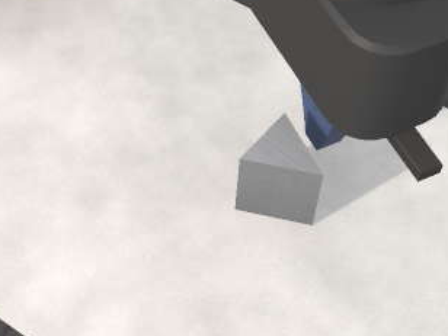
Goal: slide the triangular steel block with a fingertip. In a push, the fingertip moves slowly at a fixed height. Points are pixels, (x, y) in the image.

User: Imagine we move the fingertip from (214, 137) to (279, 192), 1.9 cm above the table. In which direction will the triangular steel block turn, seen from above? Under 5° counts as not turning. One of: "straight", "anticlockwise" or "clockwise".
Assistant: anticlockwise
